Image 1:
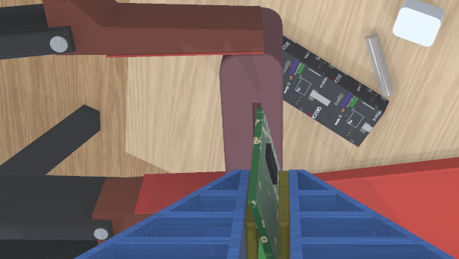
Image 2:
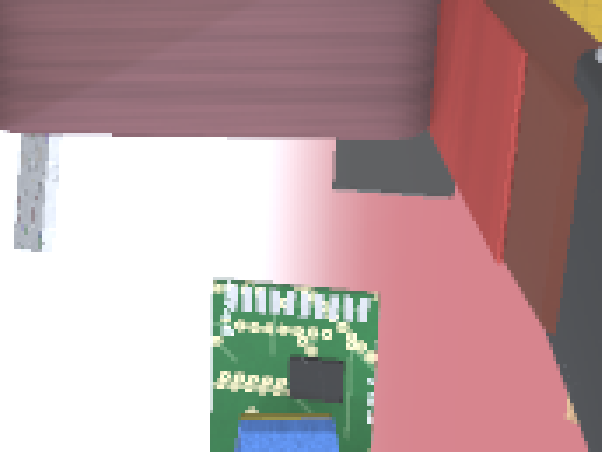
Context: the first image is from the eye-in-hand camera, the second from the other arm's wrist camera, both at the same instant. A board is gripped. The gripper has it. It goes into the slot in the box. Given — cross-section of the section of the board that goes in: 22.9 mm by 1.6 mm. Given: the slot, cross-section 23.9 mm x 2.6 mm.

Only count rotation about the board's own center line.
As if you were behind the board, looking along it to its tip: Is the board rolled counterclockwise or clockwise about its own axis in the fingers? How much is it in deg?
Counterclockwise, 13°

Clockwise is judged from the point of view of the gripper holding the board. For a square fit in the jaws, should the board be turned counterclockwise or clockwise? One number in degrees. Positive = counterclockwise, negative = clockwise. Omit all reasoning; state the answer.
-13

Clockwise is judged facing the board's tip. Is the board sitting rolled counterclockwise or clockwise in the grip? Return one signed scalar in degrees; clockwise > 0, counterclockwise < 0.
+13

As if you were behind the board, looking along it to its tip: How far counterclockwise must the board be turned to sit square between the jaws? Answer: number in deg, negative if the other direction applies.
-13
